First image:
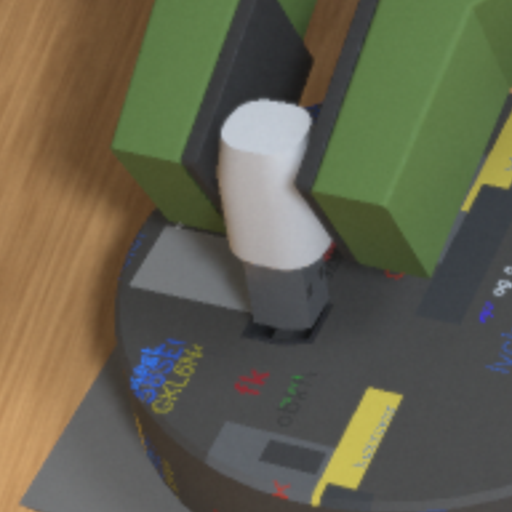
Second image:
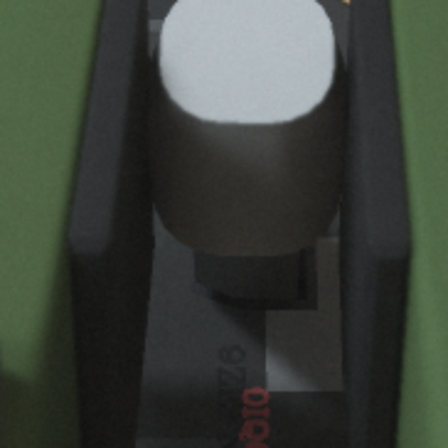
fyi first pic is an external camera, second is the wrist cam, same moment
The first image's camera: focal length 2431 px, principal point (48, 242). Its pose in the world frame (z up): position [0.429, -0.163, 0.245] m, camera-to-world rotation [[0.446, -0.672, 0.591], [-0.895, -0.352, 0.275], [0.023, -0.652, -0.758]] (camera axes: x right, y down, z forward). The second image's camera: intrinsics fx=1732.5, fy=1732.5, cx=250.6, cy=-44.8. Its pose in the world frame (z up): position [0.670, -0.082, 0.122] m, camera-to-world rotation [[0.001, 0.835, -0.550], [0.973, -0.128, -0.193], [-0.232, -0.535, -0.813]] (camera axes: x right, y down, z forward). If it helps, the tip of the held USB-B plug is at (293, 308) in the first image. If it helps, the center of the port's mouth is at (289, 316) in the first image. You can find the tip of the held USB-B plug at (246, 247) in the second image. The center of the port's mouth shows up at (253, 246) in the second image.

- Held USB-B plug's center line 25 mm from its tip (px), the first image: (270, 157)
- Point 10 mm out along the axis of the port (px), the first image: (279, 260)
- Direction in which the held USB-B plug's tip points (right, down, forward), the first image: [0.18, 0.73, 0.66]
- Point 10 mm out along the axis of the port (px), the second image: (253, 187)
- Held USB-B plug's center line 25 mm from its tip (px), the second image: (247, 88)
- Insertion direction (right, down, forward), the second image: [0.00, 0.55, 0.84]
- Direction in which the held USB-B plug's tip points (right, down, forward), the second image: [0.00, 0.53, 0.85]
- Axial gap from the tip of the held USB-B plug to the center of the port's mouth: 1.1 mm
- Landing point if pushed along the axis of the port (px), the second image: (247, 253)
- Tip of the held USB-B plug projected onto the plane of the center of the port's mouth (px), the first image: (294, 314)

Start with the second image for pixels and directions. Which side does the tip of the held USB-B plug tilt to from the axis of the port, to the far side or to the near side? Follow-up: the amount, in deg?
Far side, 2 degrees

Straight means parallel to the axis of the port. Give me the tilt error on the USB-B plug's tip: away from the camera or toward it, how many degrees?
Away from the camera, 2°

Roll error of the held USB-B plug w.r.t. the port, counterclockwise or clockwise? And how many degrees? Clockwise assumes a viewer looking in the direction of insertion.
Clockwise, 1 degree

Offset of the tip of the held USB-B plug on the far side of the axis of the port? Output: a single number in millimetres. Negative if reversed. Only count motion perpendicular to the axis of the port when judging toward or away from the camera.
-0.5
